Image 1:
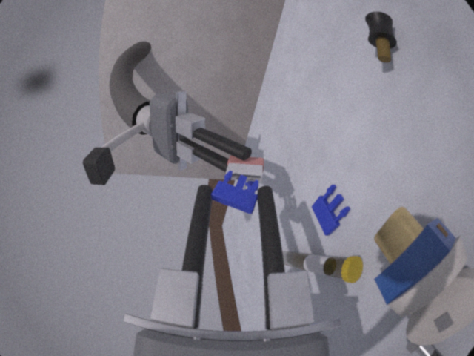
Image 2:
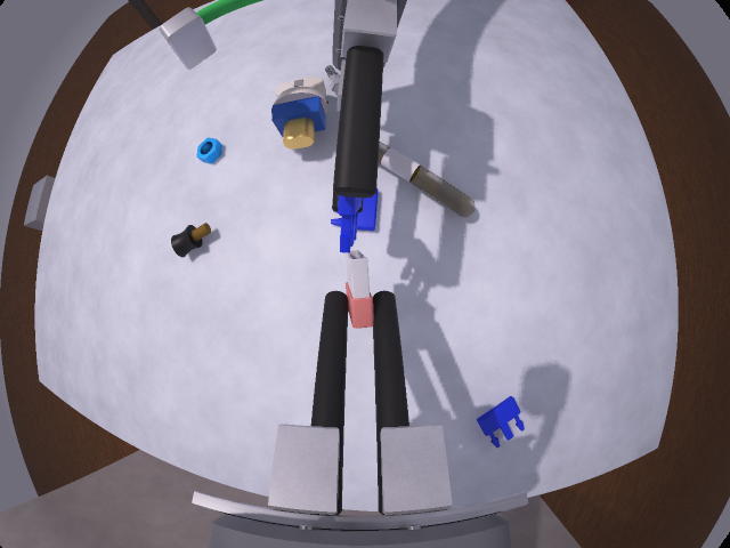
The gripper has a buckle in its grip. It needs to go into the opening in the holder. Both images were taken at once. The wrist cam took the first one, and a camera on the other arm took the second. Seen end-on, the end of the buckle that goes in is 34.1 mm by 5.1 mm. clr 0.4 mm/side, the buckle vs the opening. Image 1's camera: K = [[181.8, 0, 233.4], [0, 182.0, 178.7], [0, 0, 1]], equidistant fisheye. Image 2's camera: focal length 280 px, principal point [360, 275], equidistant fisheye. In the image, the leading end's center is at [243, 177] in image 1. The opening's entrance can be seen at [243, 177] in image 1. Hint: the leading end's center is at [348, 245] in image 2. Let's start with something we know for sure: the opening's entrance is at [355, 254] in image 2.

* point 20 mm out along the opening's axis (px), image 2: [352, 218]
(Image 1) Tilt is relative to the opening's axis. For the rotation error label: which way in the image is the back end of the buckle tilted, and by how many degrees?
Left, 9°
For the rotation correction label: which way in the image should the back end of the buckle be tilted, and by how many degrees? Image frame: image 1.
Right, 9°
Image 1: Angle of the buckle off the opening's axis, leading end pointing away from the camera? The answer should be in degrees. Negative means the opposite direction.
-8
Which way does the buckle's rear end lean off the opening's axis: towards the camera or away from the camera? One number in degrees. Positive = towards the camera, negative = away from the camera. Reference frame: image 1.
-8
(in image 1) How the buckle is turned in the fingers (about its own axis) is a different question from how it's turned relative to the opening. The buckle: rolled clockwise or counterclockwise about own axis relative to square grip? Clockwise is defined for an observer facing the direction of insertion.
clockwise
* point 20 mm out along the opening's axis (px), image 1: [242, 188]
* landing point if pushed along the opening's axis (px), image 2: [349, 254]
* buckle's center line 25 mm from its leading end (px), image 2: [351, 200]
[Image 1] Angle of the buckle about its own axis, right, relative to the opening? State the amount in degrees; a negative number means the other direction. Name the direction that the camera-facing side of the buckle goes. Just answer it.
12
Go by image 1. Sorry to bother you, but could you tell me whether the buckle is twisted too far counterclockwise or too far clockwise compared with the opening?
Clockwise
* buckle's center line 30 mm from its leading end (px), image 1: [234, 198]
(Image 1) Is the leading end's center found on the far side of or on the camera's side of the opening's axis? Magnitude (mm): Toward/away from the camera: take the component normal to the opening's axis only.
camera's side, 3.3 mm
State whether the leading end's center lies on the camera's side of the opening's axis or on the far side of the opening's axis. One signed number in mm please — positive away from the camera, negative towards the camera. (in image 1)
-3.3
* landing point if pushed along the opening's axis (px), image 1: [244, 174]
